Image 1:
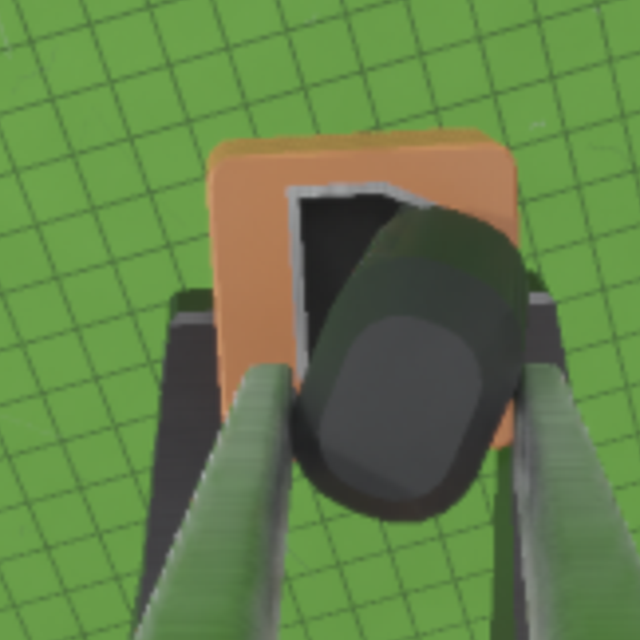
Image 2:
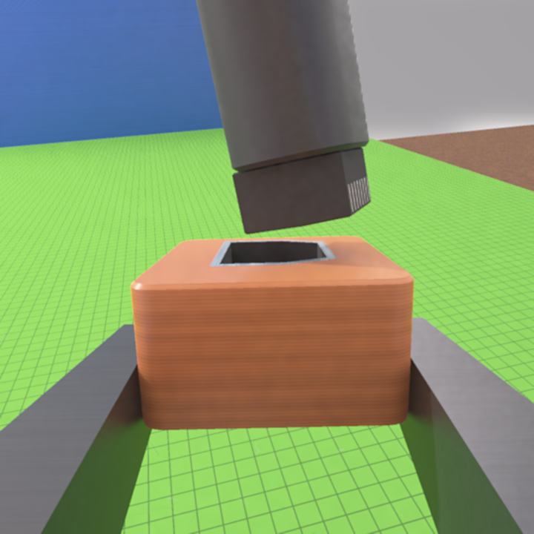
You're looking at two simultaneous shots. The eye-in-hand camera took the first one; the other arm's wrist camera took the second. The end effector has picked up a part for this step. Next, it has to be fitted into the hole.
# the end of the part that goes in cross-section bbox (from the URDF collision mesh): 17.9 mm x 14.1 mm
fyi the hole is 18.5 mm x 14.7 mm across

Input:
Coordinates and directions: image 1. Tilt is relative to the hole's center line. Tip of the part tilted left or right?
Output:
Right

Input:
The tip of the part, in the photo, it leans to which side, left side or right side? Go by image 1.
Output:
right
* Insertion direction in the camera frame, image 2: [0.03, 0.98, 0.21]
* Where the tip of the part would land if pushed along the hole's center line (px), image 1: (429, 296)

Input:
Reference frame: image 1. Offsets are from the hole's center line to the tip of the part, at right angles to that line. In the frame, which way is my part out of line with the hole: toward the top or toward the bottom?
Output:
bottom
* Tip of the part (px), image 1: (434, 305)
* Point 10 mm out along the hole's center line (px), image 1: (380, 297)

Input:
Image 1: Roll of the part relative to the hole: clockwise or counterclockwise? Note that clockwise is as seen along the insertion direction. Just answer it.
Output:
Clockwise

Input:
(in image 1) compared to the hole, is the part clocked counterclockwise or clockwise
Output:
clockwise
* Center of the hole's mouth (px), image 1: (372, 280)
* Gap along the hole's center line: 5.3 mm
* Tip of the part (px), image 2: (314, 216)
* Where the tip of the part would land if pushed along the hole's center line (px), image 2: (314, 252)
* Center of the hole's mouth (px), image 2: (273, 250)
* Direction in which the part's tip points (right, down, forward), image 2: [0.20, 0.96, 0.20]
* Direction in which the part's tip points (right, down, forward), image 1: [0.08, -0.24, 0.97]
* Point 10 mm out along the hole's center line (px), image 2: (272, 184)
